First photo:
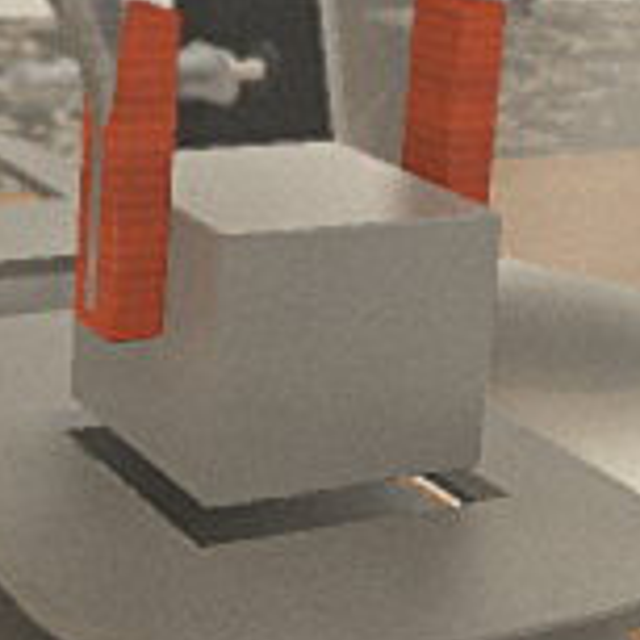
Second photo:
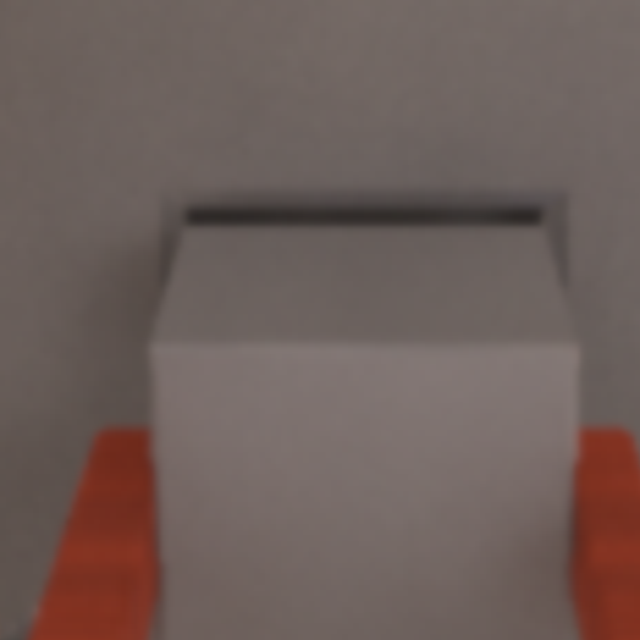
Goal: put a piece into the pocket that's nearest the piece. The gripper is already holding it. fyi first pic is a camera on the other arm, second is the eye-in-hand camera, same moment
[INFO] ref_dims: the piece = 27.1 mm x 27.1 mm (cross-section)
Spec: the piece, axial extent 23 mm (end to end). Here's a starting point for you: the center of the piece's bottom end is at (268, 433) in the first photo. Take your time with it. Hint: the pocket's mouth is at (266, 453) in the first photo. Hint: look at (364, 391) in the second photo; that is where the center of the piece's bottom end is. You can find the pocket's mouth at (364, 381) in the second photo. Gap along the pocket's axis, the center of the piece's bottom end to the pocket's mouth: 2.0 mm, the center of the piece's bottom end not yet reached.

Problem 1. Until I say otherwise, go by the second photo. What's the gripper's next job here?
It's lined up and straight, so guide it straight in.
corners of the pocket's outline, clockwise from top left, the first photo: (64, 418), (318, 386), (482, 491), (203, 536)
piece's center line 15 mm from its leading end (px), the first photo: (279, 274)
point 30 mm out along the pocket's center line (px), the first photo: (289, 132)
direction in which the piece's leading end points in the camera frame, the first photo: [-0.05, 0.97, 0.22]
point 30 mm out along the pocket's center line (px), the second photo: (364, 580)
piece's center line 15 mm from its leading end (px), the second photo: (364, 482)
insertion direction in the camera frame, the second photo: [0.00, -0.23, 0.97]
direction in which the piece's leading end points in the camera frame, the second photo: [0.00, -0.23, 0.97]
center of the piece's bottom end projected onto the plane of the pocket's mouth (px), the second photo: (364, 381)
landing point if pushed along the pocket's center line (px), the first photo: (266, 453)
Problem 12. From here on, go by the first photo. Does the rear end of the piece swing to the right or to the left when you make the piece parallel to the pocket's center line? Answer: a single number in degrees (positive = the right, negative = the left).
0
